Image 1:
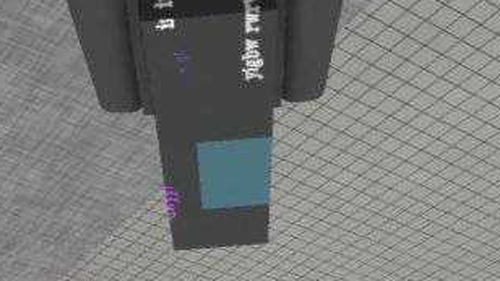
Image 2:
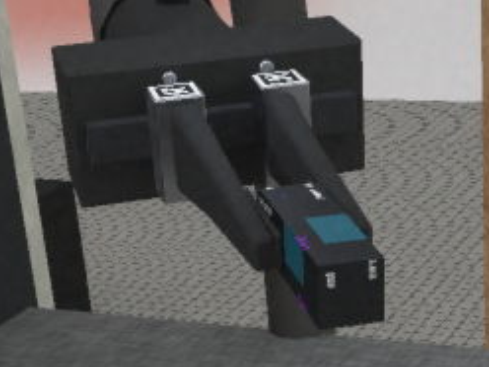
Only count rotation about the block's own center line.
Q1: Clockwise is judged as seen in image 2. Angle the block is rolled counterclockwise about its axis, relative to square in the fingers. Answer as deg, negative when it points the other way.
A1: -1.8
